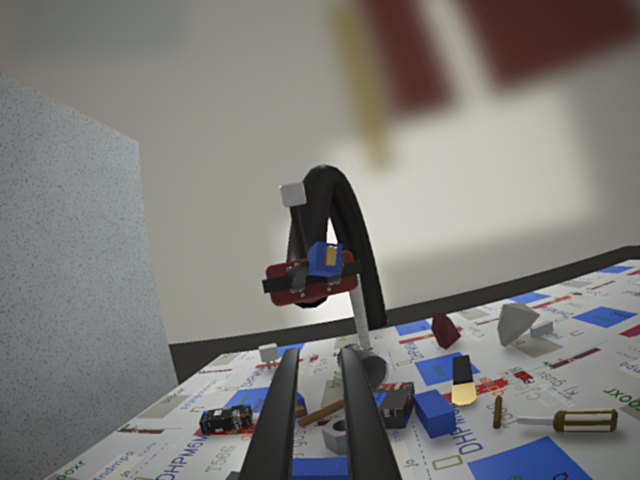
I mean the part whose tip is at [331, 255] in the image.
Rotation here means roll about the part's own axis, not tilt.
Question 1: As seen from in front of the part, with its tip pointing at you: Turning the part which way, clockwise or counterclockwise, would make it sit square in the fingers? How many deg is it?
Counterclockwise, 17.0°
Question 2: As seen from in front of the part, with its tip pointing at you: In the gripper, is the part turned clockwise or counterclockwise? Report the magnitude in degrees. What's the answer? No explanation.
Clockwise, 17.0°
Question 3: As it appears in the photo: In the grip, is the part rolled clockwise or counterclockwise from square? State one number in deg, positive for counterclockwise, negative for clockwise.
-17.0
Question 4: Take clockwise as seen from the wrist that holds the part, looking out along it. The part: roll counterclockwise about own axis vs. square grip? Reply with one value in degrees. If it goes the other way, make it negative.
17.0
